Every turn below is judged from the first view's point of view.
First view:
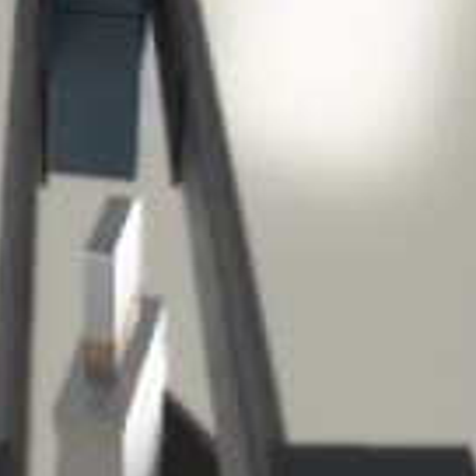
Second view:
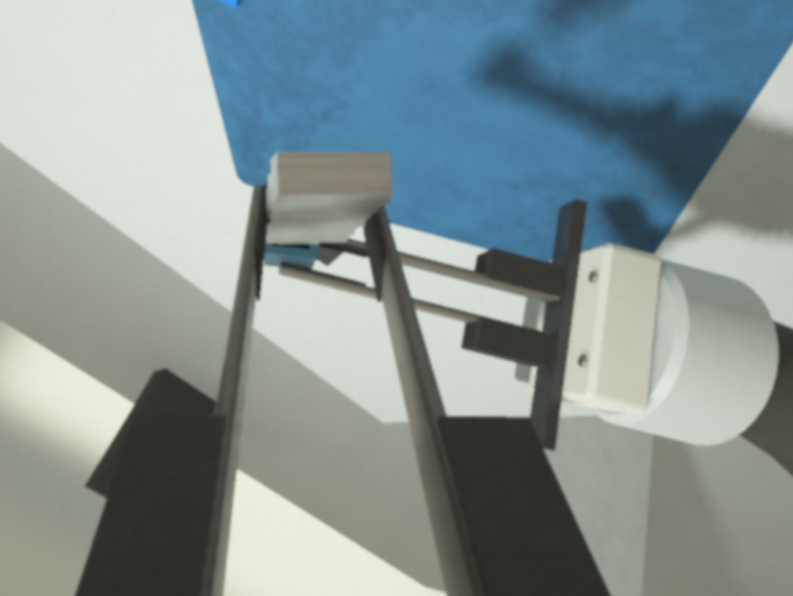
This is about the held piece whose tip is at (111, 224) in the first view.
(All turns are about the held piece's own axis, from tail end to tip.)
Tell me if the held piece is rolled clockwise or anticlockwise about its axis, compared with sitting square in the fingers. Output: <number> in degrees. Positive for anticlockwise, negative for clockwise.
-2
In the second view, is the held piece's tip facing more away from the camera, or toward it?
Away
